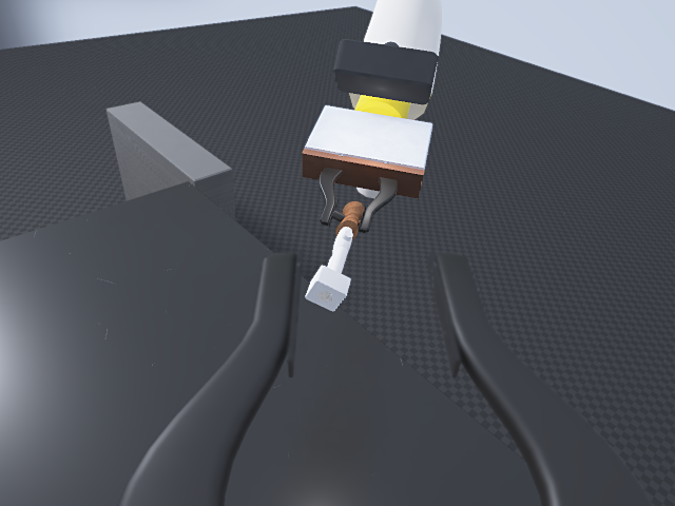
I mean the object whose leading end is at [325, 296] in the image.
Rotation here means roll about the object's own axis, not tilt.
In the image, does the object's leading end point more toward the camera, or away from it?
Toward
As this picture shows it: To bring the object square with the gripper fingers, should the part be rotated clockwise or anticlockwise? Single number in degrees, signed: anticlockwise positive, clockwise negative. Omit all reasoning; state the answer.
20.6
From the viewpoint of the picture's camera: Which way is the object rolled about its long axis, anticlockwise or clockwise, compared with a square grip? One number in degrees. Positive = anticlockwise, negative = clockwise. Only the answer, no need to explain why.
-20.6
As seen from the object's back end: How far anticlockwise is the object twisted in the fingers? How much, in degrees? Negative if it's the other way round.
20.6
